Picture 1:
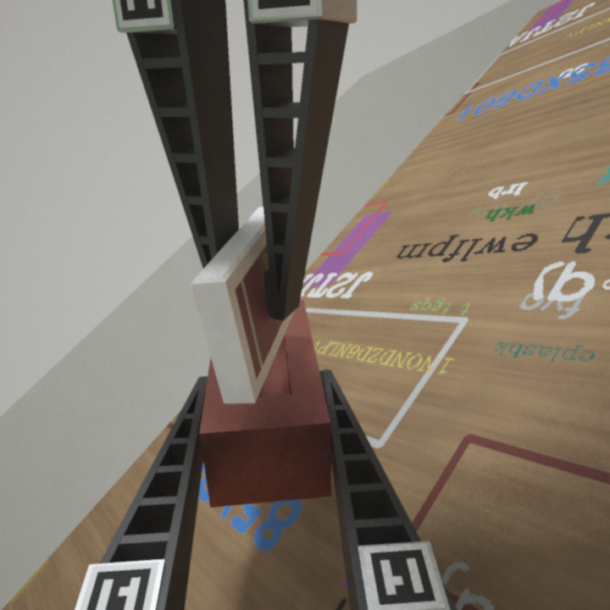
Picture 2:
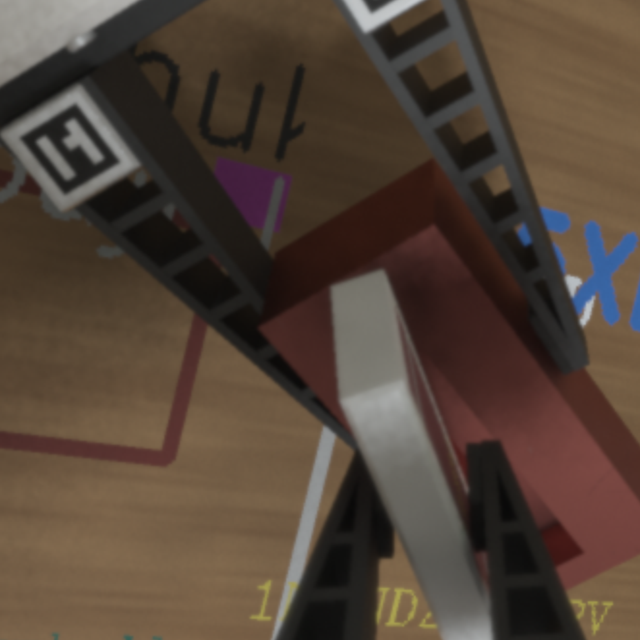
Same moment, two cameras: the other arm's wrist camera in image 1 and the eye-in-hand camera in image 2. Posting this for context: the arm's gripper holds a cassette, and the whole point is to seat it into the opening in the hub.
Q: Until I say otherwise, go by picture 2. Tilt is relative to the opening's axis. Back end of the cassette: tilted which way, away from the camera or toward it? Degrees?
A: Toward the camera, 3.9°
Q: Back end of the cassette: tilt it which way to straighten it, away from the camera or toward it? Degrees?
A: Away from the camera, 3.9°
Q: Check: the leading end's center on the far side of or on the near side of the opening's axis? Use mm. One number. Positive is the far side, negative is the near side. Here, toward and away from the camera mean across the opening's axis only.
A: -18
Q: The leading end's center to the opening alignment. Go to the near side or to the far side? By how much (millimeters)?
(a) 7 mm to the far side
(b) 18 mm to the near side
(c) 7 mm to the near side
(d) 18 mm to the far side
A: d
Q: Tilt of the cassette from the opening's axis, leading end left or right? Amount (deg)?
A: left, 6.2°
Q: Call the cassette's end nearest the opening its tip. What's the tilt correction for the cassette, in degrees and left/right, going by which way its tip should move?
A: 6.2° right
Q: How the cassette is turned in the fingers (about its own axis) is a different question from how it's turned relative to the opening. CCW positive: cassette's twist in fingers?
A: +14.0°
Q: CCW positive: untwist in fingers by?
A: -14.0°
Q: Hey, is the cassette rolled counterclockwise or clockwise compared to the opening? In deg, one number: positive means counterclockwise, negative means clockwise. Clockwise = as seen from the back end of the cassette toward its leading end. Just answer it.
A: -15.8
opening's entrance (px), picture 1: (270, 346)
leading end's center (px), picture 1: (267, 346)
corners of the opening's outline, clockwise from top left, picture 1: (254, 309), (281, 308), (291, 394), (254, 397)
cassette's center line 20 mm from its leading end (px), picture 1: (255, 287)
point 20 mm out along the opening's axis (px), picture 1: (266, 294)
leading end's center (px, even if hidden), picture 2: (415, 423)
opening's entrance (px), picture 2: (476, 462)
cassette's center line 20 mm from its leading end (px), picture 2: (428, 493)
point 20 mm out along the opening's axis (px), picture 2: (480, 536)
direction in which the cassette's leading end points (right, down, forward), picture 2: [-0.17, -0.43, 0.88]
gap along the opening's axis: 12 mm
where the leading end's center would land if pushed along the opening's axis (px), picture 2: (416, 383)
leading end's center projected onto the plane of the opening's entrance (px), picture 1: (270, 378)
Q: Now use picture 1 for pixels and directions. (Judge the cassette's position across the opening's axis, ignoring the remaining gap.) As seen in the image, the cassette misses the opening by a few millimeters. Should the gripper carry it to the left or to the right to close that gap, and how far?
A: To the right, 1 mm
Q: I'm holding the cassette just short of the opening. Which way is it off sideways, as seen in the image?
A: Left.
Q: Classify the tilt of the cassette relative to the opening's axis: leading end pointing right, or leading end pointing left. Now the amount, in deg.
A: right, 7.3°
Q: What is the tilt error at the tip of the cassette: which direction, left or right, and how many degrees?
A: Right, 7.3°
